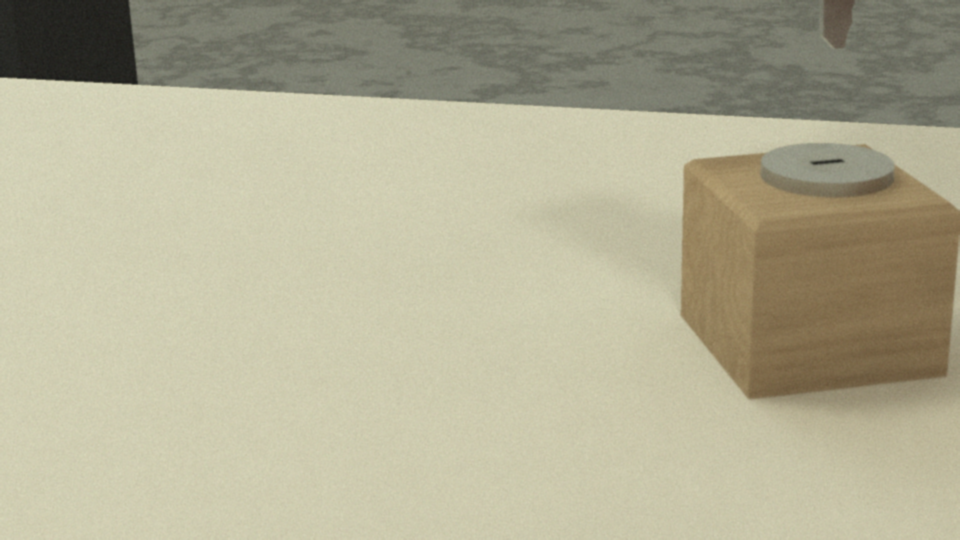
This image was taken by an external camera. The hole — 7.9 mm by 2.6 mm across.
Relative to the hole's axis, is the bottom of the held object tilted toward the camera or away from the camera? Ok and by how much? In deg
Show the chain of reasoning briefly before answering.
If it were straight, the held object would be seen about 76° from end-on
It's seen about 78° from end-on
Its back end leans 78 - 76 = 2° away from the camera, so its bottom points toward the camera
=> 2° toward
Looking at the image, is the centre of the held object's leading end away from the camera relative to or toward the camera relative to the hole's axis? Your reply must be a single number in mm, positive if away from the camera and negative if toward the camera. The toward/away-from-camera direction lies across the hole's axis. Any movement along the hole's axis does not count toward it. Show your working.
Bottom at x=837, y=47, hole at x=827, y=162
Gap along the axis ≈ 26.8 mm
Pushed straight in, it lands at x=831, y=161
Its miss has a component of 0.5 px away from the camera
Scale that way ≈ 1.33 px/mm
Offset = 0.5 / 1.33 = 0.4 mm
=> +0.4
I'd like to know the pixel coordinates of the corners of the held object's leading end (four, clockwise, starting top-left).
x=831, y=47, x=840, y=46, x=844, y=47, x=835, y=49
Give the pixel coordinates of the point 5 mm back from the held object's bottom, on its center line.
x=837, y=25
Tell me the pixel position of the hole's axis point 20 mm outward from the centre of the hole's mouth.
x=832, y=77
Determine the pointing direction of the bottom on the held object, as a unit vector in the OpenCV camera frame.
[0.07, 0.94, 0.33]
